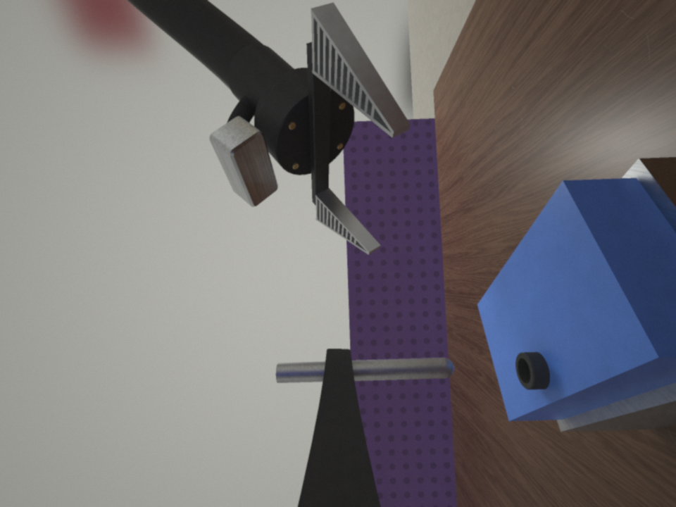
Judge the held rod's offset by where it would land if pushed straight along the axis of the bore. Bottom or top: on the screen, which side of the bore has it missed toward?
top
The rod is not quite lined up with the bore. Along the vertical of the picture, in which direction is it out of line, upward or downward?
Upward
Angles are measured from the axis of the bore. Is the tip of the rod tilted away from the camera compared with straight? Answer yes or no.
no
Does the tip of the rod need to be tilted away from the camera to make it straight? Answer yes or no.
yes
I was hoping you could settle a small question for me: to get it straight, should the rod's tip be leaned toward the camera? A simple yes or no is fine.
No
